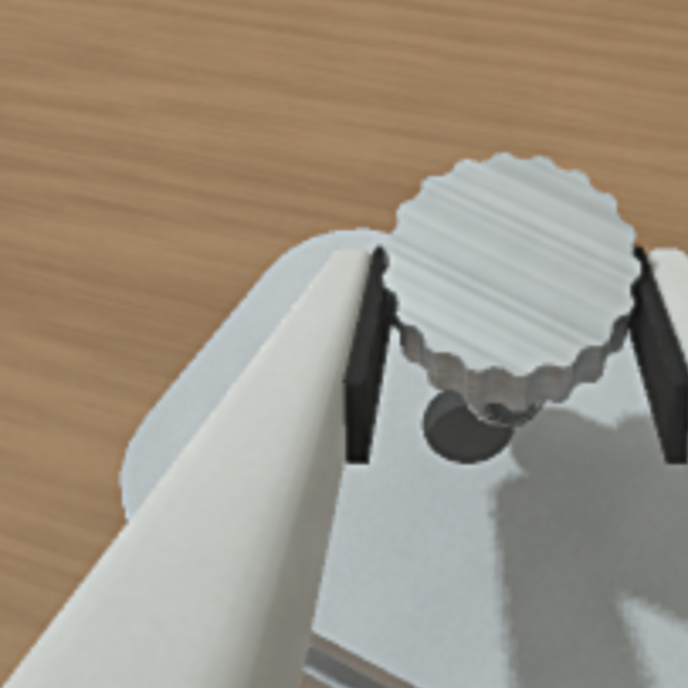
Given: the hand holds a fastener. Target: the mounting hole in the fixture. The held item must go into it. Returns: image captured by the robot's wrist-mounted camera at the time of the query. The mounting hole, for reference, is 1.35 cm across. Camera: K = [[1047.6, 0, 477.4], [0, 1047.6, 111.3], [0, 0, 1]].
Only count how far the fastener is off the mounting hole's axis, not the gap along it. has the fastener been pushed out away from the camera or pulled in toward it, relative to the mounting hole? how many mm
pulled in toward the camera, 1.6 mm

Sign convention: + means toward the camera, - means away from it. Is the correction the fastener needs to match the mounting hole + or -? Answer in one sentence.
The correction is -.

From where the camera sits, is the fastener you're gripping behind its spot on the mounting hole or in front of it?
In front

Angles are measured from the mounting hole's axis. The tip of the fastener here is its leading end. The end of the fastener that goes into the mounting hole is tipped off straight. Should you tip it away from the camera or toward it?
toward

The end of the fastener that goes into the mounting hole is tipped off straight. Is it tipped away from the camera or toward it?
away

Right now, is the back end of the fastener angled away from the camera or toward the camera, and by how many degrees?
Toward the camera, 10 degrees

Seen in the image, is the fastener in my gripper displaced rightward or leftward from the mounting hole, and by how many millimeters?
Rightward, 5.5 mm

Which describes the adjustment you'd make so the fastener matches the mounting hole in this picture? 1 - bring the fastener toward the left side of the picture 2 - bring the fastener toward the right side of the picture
1

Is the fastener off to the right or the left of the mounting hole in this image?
The right

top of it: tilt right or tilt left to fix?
left
